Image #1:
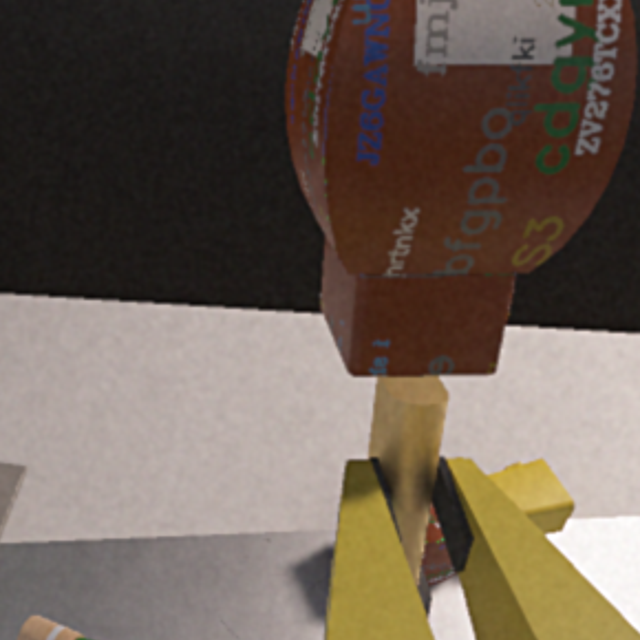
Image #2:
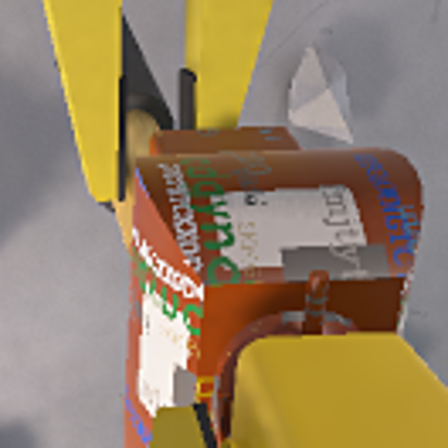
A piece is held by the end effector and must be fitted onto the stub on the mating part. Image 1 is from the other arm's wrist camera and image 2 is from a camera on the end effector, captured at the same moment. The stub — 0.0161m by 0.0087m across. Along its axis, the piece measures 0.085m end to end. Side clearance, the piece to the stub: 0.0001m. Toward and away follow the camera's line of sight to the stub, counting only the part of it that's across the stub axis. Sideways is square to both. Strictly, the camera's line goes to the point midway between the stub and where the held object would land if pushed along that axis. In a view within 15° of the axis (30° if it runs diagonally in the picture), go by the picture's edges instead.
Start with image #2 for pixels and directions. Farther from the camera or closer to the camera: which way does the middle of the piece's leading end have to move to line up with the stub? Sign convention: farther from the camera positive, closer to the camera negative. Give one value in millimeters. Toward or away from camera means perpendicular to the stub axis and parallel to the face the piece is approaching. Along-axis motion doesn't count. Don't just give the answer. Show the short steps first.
Image #2: leading end at (212, 220), stub at (165, 244)
Image #1: leading end at (400, 338), stub at (412, 381)
Let g be the gap along the axis, d the offset away from image #2's camera, and s the offset to the right in image #2
s ≈ 7.3 mm
In image #2 it looks -0.6 mm out along the axis: 0.43 g + 0.9 d - 0.04 s = -0.6
In image #1 it looks 5.5 mm out along the axis: 0.92 g + 0.3 d - 0.26 s = 5.5
Solving: g = 9.7 mm, d = -5.0 mm
=> 5.0

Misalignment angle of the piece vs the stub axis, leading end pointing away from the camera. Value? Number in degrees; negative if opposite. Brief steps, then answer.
If it were straight, the piece would be seen about 25° from end-on
It's seen about 26° from end-on
Its back end leans 26 - 25 = 1° farther from the camera, so its leading end points closer to the camera
=> -1

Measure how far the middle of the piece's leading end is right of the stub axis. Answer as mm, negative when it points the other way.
7.3
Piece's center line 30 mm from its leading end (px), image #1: (431, 93)
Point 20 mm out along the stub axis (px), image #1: (431, 246)
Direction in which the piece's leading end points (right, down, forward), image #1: [0.01, 0.85, 0.53]
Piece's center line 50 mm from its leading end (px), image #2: (301, 411)
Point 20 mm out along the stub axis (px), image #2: (188, 305)
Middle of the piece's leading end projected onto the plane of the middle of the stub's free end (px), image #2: (200, 194)
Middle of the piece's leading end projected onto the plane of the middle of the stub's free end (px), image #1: (392, 403)
